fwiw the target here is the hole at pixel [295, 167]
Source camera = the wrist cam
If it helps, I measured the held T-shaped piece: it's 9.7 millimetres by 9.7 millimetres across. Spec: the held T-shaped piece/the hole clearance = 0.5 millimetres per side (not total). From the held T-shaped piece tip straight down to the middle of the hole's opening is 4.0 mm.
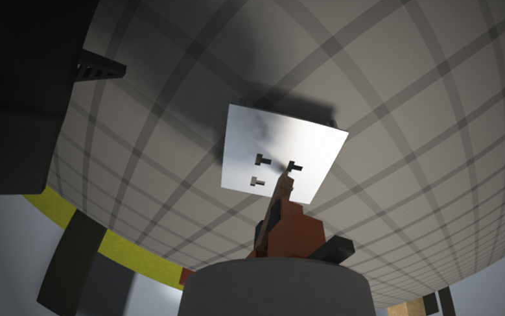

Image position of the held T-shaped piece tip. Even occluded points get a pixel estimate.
(287, 177)

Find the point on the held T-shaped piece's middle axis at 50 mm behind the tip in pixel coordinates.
(268, 238)

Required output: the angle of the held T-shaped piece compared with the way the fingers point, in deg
13°

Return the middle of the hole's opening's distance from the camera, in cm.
15.0 cm

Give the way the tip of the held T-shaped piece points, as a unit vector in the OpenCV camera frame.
[0.21, -0.64, 0.74]

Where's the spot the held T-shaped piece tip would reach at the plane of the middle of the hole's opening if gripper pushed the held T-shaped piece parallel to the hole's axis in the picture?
(287, 173)

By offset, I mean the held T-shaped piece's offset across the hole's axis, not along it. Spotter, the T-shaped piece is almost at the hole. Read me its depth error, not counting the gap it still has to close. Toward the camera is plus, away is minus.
-6 mm

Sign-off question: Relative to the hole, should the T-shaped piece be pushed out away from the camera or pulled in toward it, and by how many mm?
In toward the camera, 6 mm

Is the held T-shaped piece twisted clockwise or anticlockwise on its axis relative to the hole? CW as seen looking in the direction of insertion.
Clockwise

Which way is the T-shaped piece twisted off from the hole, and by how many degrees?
Clockwise, 15°

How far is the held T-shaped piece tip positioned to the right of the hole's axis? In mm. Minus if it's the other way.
-5

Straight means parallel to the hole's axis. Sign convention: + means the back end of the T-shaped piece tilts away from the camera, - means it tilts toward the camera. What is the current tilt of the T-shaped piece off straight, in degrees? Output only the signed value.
-3

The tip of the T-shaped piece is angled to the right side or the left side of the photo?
It is angled to the right side.

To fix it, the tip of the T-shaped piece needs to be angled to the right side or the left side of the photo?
It needs to be angled to the left side.
